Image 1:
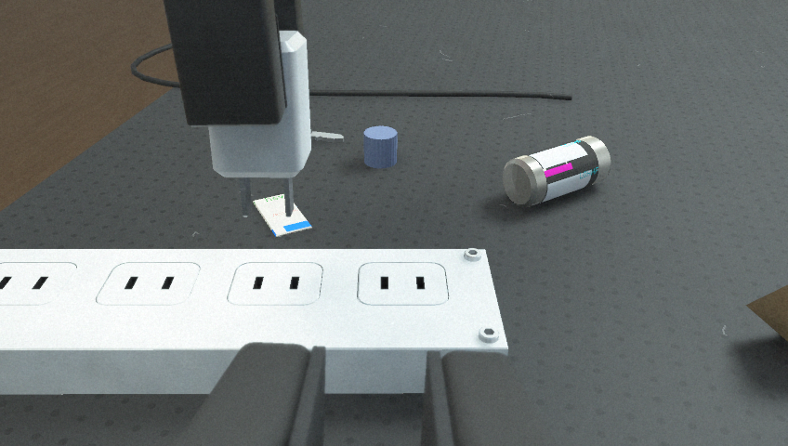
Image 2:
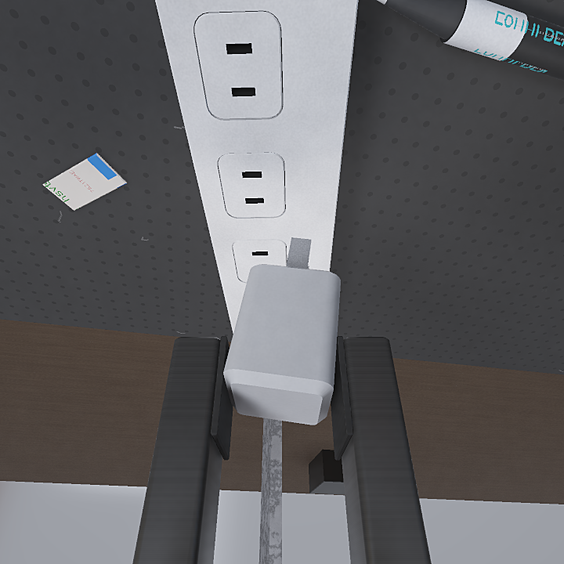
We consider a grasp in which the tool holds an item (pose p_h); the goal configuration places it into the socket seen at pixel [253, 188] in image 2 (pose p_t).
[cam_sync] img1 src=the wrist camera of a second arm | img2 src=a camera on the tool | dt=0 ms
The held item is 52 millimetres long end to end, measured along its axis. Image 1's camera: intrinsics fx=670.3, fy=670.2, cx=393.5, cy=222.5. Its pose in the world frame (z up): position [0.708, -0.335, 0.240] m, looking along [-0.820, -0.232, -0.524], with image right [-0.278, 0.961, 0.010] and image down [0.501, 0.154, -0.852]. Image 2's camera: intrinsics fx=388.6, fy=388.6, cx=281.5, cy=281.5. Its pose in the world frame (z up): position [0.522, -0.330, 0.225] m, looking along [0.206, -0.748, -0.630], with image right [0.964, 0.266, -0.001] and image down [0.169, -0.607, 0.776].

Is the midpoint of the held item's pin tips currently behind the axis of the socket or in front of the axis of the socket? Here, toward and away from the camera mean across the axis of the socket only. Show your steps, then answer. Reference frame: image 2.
Image 2: tip at (300, 252), socket at (253, 188)
Image 1: tip at (268, 213), socket at (276, 282)
Let g be the gap along the axis, d the offset away from image 2's camera, and s the offset to the right in image 2
s ≈ 17.5 mm
In image 2 it looks 19.1 mm out along the axis: 0.61 g + 0.79 d - 0.07 s = 19.1
In image 1 it looks -0.2 mm across the axis (right is positive): -0.97 d - 0.25 s = -0.2
Solving: g = 38.9 mm, d = -4.3 mm
Answer: In front
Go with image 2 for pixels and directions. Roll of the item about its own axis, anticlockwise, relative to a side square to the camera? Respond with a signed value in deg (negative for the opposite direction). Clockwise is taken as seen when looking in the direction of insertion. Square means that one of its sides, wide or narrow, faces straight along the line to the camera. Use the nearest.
4
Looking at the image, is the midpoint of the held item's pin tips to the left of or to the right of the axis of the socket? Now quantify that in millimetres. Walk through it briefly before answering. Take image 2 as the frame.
Tip at (300, 252), socket at (253, 188)
Gap along the axis ≈ 38.9 mm
Pushed straight in, it lands at (297, 180)
Its miss has a component of 44.3 px to the right
Scale that way ≈ 2.53 px/mm
Offset = 44.3 / 2.53 = 17.5 mm
Answer: 17.5 mm right
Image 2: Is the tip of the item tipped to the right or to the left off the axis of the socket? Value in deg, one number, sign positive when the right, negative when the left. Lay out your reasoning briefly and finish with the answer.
Tip at (300, 252)
50 mm back along its center line: (277, 399)
If it were straight, that would be at (306, 400)
The difference has a component of 29.1 px to the left
At about 4.03 px/mm, that's 29.1 / 4.03 = 7.2 mm
Its back end leans asin(7.2 / 50) = 8° that way, so its tip points to the right
Answer: 8
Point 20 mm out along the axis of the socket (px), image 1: (271, 234)
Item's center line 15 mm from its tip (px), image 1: (265, 165)
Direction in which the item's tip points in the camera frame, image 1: [0.00, 0.92, 0.40]
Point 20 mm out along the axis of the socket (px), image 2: (250, 222)
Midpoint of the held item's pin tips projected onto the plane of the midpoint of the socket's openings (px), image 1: (279, 314)
